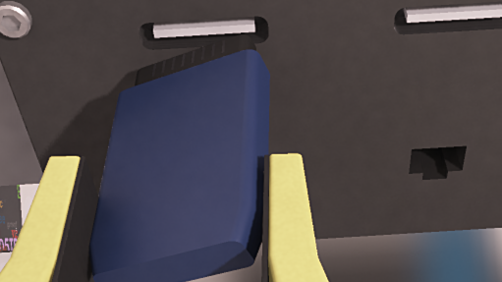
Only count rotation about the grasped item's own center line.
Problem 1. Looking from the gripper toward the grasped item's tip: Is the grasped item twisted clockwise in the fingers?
no
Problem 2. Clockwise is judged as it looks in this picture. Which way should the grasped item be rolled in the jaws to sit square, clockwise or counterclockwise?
clockwise
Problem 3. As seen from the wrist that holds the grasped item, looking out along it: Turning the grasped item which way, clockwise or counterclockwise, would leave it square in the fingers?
clockwise
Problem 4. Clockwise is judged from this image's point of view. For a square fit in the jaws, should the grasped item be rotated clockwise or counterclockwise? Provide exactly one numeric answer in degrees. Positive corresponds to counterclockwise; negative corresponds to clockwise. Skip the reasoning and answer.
-21
